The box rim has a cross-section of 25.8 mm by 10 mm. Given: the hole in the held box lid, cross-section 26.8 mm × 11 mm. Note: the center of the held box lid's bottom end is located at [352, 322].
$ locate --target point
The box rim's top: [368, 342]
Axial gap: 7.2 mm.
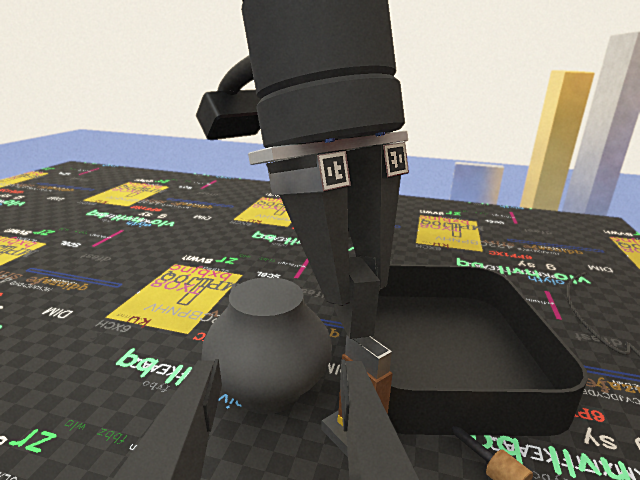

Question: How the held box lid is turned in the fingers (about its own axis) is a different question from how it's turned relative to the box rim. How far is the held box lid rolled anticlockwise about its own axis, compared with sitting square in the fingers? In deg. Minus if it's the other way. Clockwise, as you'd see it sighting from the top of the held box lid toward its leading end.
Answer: -25

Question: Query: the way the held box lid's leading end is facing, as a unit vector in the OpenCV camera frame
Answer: [-0.05, 0.92, 0.39]

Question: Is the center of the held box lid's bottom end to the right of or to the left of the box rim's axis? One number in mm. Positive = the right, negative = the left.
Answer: -9.6

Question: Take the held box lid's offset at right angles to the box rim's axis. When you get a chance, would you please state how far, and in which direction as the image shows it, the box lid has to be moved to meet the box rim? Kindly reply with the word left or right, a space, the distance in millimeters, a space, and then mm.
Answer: right 9.6 mm

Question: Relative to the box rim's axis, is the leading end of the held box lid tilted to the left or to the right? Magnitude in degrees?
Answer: left, 1 degree

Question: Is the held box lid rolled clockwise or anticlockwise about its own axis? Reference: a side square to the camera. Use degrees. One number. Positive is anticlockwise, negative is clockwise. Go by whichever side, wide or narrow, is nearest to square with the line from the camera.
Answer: 22

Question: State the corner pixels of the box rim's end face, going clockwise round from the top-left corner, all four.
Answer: [346, 334], [359, 328], [391, 351], [378, 358]

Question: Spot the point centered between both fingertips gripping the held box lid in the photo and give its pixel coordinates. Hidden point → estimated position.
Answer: [357, 295]

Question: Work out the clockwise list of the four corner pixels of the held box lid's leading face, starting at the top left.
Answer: [334, 309], [355, 307], [373, 336], [349, 339]

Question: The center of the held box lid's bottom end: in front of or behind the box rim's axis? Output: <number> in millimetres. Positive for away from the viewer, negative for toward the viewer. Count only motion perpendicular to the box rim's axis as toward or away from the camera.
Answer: 7.5

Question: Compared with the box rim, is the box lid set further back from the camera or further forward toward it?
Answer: Further back

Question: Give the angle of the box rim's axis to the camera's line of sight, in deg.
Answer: 53 degrees

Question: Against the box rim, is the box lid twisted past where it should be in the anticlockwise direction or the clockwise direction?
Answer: clockwise
